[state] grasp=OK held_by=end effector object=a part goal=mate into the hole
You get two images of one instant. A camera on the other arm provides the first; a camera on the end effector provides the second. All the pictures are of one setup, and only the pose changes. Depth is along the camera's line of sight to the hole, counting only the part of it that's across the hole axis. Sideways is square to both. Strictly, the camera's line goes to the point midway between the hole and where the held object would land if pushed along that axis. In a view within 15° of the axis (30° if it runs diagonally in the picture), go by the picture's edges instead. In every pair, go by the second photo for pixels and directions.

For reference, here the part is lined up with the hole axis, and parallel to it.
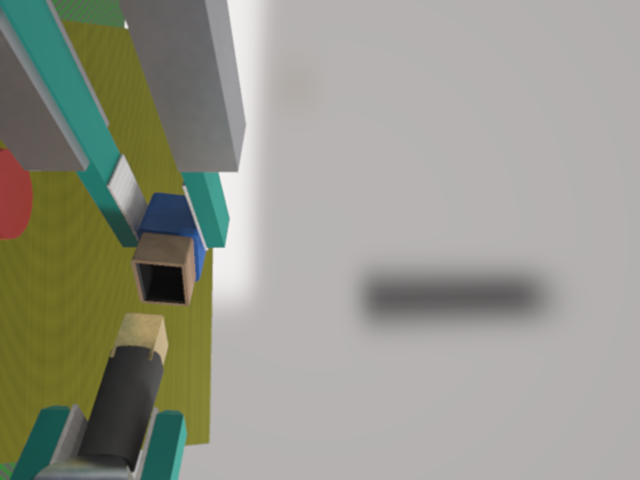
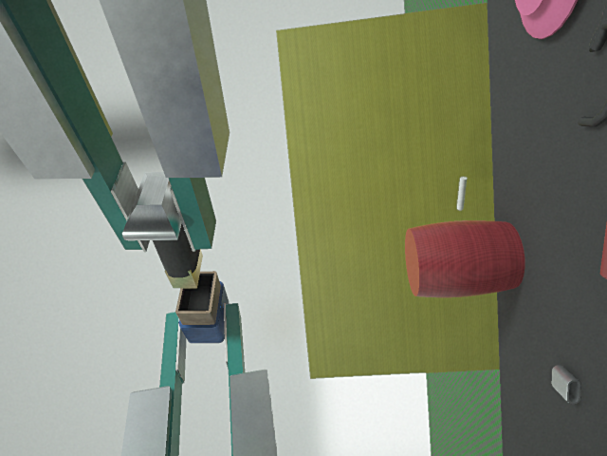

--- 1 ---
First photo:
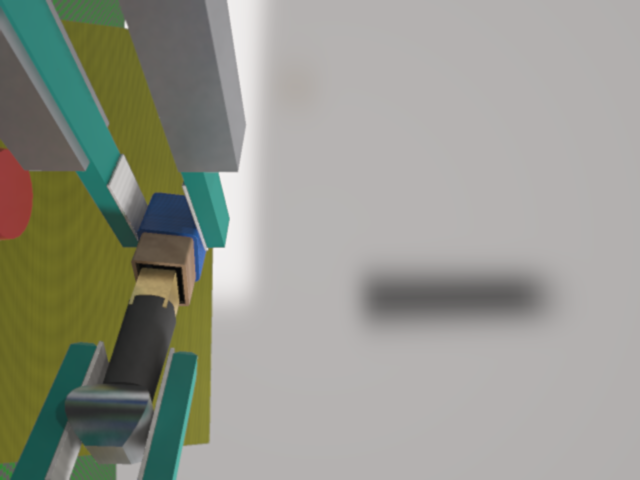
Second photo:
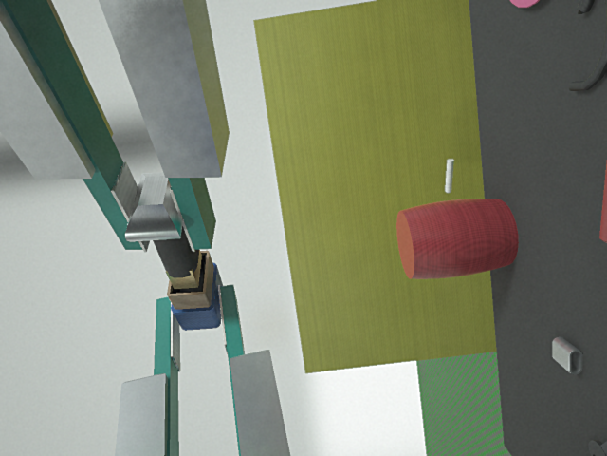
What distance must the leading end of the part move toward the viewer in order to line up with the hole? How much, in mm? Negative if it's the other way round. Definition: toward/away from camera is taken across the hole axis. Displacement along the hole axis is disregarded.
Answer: -0.2

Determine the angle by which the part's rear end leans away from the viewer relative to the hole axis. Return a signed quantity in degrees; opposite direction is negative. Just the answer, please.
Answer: 0

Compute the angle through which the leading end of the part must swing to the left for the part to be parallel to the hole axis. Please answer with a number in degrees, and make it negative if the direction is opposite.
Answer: 0

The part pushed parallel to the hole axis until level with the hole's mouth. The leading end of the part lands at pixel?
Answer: (188, 272)

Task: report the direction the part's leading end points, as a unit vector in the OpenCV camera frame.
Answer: [0.00, 0.63, 0.77]

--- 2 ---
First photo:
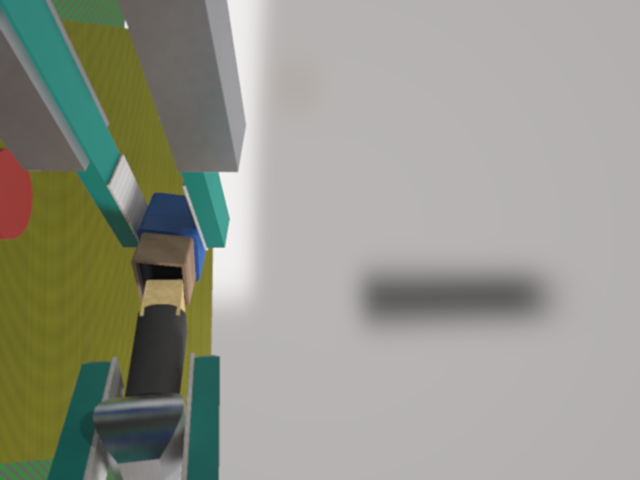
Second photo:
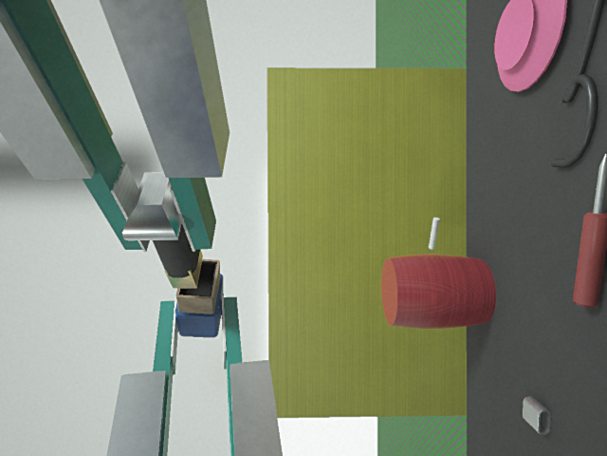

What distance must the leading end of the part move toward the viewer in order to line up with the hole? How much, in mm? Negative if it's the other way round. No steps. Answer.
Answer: -2.0

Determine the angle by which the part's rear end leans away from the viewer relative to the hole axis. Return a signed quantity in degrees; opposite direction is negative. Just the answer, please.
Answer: -5

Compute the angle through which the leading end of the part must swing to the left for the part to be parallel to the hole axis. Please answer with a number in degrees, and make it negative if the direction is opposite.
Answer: 9

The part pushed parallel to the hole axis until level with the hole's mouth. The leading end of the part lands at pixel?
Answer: (190, 282)

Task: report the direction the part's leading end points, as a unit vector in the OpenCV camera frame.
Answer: [0.00, 0.63, 0.77]

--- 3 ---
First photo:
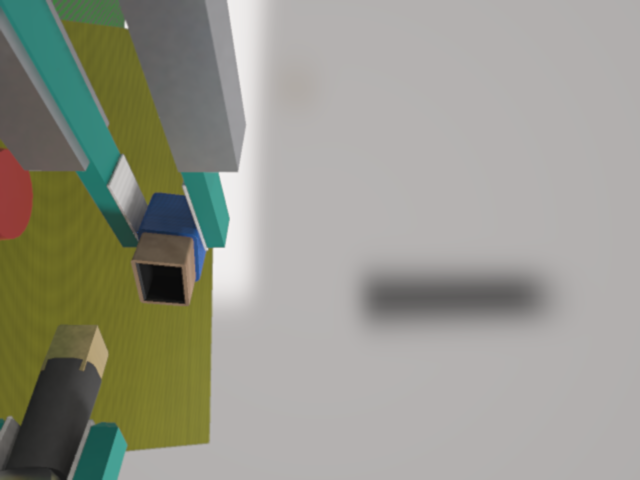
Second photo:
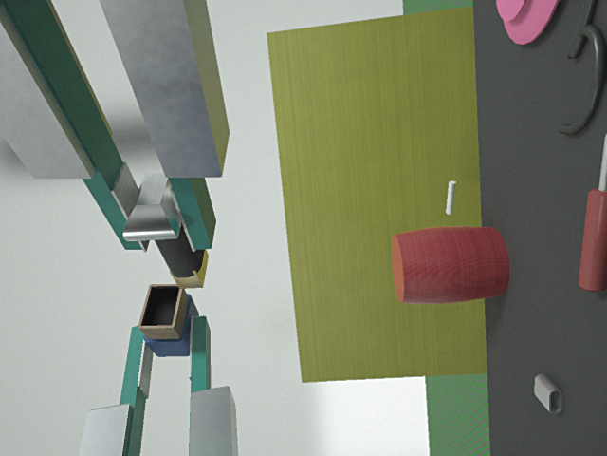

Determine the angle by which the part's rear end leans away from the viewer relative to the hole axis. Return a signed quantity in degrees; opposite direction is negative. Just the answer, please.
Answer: 2

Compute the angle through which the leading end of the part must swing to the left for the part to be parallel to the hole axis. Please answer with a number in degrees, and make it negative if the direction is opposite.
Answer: 3

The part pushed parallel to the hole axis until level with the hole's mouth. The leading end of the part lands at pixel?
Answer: (203, 292)

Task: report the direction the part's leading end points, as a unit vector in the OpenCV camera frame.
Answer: [0.06, 0.63, 0.77]
